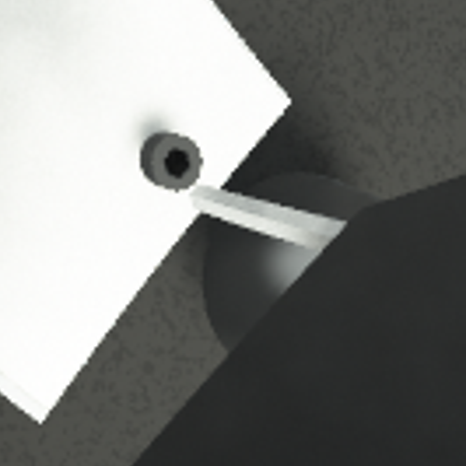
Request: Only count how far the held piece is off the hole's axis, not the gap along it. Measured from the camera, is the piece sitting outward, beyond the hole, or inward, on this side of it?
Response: Inward

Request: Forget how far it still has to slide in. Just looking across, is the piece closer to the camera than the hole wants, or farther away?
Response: closer

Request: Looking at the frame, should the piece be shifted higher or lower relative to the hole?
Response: Higher
